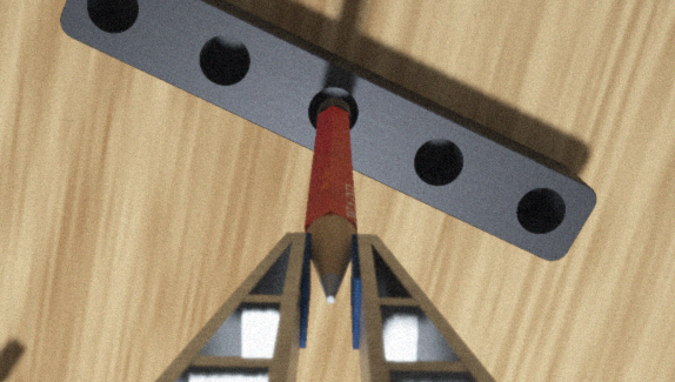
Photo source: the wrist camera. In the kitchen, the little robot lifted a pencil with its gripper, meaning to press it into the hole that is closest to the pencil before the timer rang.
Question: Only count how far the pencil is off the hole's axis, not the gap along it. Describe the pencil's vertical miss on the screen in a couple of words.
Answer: Too far up
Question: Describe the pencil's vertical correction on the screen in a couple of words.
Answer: Move it down
